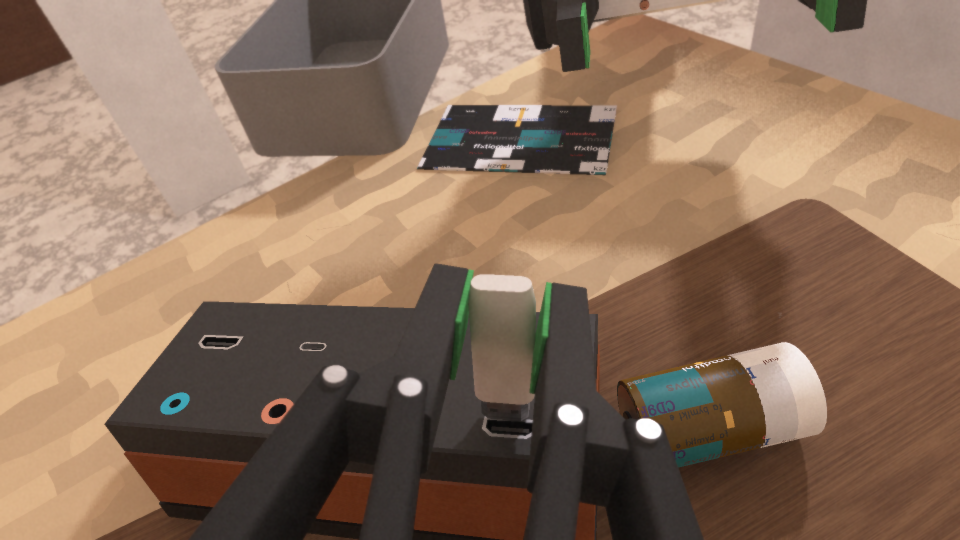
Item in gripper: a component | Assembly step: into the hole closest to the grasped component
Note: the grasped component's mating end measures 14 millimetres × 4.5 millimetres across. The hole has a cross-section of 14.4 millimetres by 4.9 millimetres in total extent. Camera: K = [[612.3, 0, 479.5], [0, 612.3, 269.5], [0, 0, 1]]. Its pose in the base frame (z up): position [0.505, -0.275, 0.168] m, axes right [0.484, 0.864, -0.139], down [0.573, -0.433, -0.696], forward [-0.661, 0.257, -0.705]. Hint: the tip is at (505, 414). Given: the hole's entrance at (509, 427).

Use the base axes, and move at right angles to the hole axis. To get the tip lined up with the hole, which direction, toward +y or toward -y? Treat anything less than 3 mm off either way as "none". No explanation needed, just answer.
none

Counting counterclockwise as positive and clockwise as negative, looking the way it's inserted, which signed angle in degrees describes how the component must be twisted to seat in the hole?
-2°

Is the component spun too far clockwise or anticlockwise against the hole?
anticlockwise

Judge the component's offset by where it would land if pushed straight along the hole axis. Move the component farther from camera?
No

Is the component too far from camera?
Yes

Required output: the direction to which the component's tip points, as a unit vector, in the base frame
[0.06, -0.14, -0.99]

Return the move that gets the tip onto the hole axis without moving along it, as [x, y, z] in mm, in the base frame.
[3.7, -0.8, 0.5]

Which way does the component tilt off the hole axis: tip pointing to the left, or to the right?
Left
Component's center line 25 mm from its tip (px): (503, 355)
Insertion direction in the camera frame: [0.11, 0.79, 0.60]
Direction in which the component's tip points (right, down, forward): [0.04, 0.79, 0.62]
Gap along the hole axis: 2 mm
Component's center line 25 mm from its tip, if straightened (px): (496, 354)
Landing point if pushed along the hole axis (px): (505, 418)
